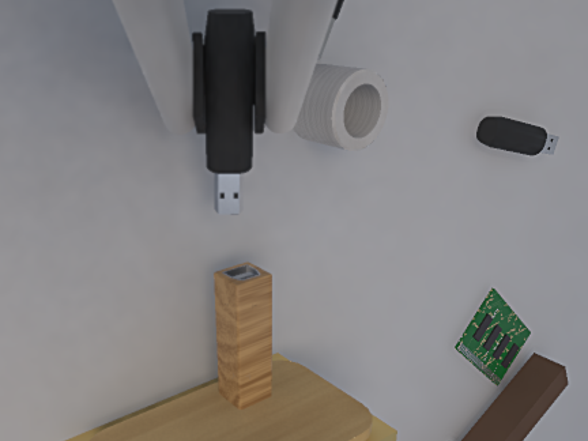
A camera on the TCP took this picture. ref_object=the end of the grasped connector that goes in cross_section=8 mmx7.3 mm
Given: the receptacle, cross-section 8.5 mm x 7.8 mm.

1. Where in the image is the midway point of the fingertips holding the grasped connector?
(230, 95)
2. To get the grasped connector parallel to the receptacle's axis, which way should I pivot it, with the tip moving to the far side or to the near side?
Near side
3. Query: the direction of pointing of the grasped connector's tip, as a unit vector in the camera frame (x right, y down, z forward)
[0.00, 0.84, 0.54]
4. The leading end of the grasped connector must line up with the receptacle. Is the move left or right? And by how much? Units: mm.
Right, 3.5 mm
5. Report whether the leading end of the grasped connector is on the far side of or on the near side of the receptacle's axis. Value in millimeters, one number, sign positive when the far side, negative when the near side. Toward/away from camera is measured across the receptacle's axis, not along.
-2.8
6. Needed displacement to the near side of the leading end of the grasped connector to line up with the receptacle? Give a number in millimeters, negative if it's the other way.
-2.8
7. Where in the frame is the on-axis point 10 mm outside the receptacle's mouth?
(242, 241)
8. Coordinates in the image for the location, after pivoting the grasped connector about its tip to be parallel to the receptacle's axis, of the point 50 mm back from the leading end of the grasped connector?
(223, 11)
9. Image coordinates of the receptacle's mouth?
(242, 273)
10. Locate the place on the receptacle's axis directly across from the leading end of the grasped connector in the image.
(241, 206)
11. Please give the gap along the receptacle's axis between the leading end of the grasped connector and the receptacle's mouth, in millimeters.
20.7 mm
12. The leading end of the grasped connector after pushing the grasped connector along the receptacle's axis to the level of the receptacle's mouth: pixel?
(231, 277)
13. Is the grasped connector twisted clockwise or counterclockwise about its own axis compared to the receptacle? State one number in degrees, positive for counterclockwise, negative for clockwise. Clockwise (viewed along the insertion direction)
-36
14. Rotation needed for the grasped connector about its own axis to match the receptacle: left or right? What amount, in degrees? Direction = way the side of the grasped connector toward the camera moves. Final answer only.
Right, 36°
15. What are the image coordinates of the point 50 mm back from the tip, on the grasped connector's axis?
(230, 13)
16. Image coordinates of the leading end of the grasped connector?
(229, 209)
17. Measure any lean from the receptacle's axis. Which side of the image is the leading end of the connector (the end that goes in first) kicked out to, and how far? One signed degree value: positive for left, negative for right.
2°
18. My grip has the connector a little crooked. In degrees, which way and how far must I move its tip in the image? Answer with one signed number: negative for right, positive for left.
-2°
